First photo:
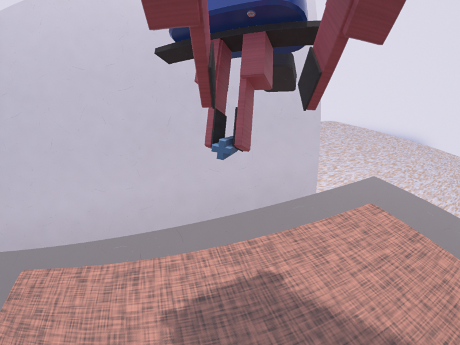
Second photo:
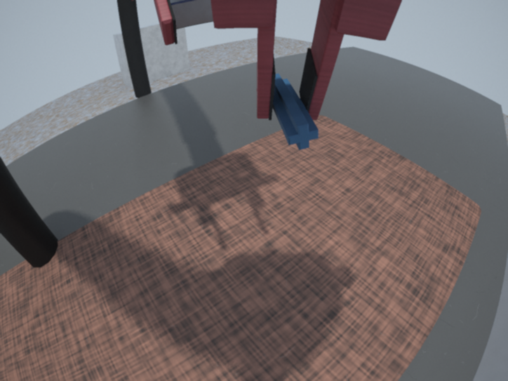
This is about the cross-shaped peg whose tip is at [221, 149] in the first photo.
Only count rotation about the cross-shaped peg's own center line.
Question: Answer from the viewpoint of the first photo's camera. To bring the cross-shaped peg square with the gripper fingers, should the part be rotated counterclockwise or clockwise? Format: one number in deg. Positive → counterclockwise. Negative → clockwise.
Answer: 10
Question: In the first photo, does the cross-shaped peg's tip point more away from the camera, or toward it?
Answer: Toward
